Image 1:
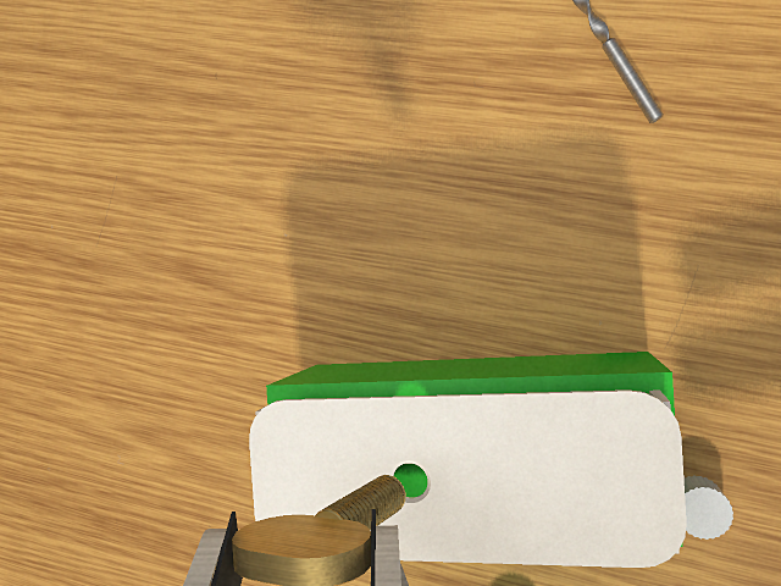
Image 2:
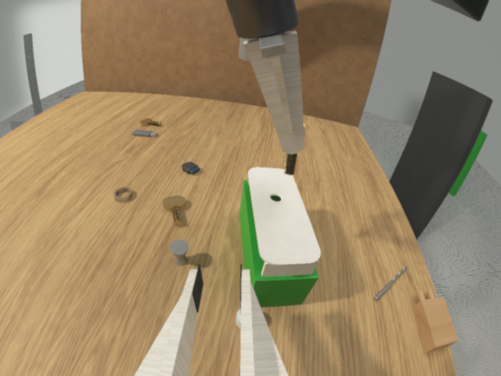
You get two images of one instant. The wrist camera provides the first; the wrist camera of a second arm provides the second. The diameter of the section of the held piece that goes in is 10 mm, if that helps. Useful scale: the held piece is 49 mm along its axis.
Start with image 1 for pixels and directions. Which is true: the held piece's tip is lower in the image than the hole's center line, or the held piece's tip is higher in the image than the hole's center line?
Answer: higher
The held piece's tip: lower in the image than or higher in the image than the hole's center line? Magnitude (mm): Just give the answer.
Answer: higher, 6.0 mm
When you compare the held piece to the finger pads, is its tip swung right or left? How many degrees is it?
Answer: right, 29°
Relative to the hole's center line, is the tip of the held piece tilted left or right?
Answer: right
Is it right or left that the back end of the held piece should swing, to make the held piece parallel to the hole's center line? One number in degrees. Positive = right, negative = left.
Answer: 15
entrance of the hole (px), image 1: (409, 481)
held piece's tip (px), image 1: (389, 493)
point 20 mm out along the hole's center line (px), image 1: (394, 504)
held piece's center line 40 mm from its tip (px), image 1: (296, 552)
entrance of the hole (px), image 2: (276, 197)
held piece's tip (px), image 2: (288, 173)
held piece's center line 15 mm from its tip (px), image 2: (291, 157)
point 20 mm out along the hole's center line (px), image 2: (280, 180)
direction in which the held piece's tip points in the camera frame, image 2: [-0.10, 0.92, 0.38]
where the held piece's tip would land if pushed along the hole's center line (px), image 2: (282, 198)
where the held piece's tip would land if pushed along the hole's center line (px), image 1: (411, 462)
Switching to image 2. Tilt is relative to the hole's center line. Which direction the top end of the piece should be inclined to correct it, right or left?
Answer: It should be inclined to the right.
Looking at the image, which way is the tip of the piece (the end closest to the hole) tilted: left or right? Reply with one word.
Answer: right
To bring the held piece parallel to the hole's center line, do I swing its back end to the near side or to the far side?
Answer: near side
